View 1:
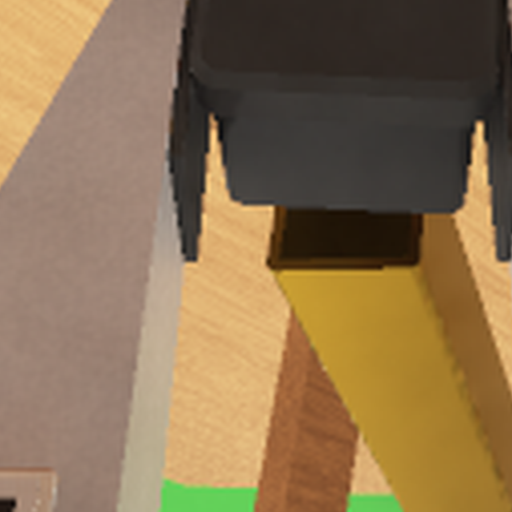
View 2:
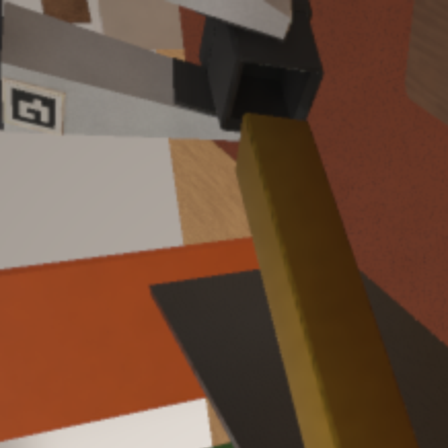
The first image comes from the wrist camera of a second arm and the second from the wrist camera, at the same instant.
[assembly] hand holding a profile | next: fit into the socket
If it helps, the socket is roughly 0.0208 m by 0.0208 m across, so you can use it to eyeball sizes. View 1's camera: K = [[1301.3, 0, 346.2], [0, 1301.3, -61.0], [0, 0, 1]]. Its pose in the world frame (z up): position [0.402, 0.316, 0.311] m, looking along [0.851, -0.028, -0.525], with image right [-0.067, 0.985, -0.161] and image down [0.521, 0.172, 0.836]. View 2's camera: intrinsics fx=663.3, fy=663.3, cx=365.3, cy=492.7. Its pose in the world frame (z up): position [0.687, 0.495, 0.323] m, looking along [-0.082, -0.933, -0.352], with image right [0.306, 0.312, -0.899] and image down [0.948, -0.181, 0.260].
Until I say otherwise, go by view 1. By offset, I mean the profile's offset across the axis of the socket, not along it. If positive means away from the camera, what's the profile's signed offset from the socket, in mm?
-4 mm
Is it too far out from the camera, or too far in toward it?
Too far in toward the camera, 4 mm.
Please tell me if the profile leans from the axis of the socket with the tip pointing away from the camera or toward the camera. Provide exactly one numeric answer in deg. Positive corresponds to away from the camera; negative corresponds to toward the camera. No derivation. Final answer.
5
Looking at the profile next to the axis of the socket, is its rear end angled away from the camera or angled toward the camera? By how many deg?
toward, 5 deg
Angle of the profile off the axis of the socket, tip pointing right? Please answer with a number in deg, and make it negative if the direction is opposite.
-13
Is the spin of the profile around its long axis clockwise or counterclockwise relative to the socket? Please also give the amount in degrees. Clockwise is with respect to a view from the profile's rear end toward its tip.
counterclockwise, 2 deg
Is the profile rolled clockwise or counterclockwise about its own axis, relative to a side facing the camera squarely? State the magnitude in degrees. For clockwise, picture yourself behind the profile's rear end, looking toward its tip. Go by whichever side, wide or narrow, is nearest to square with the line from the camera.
counterclockwise, 26 deg
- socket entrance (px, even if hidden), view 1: (351, 105)
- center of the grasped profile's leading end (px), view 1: (349, 199)
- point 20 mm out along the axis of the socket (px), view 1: (352, 183)
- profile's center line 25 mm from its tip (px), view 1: (388, 291)
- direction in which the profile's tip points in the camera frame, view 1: [-0.23, -0.67, -0.71]
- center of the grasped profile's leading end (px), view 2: (271, 148)
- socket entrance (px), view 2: (270, 100)
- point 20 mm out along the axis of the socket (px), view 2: (284, 155)
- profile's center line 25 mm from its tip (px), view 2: (288, 205)
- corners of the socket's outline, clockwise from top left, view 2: (245, 67), (312, 77), (292, 129), (231, 123)
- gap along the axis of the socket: 18 mm
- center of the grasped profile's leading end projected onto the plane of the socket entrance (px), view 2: (259, 100)
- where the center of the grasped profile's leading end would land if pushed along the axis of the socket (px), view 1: (348, 131)
